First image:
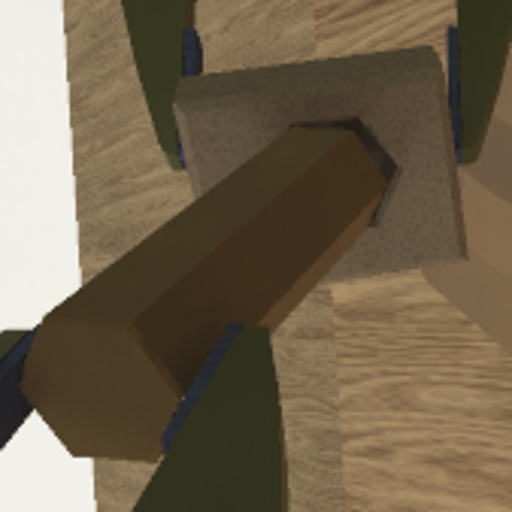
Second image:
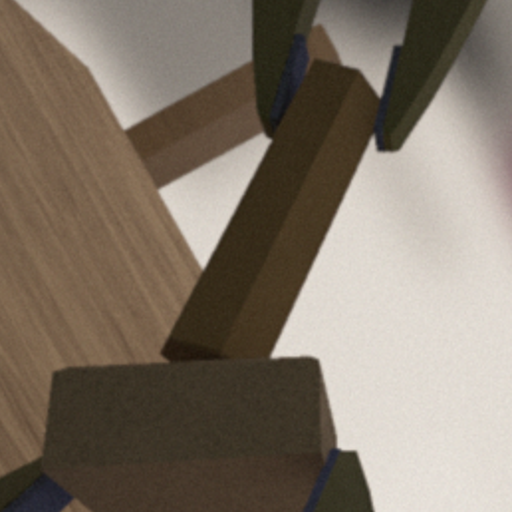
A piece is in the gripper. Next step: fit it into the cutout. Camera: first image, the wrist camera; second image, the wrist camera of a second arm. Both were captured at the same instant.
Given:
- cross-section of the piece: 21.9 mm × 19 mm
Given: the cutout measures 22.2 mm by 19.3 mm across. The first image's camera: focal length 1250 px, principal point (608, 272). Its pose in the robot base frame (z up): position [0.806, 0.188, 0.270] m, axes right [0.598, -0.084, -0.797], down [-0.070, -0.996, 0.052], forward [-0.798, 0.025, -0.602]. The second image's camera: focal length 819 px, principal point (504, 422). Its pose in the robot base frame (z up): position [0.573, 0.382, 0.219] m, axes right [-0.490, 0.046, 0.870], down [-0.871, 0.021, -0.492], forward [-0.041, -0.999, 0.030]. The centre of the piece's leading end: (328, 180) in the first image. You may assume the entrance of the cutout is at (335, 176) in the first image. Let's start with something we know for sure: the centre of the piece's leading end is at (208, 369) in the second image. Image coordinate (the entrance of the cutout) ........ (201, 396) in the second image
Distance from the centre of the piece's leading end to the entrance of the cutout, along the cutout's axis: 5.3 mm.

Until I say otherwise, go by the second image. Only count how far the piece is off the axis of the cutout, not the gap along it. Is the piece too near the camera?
Yes
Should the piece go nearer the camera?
No
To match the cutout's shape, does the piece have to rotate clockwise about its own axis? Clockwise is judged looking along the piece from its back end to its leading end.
No
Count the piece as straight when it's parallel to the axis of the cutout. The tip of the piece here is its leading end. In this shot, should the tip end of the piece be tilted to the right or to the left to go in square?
It should be tilted to the right.
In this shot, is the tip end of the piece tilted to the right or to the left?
It's tilted to the left.
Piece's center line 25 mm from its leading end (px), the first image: (272, 232)
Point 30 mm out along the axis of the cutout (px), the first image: (343, 233)
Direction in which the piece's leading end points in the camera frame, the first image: [0.15, -0.39, 0.91]
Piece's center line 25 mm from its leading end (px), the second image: (257, 269)
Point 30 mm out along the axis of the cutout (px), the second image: (207, 269)
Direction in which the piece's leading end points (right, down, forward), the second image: [-0.28, 0.88, -0.40]
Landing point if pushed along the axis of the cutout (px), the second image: (207, 393)
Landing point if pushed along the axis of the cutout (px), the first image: (327, 170)
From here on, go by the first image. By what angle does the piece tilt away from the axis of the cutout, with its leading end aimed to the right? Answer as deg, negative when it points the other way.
22
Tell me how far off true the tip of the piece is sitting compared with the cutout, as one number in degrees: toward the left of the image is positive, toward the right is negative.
-22°
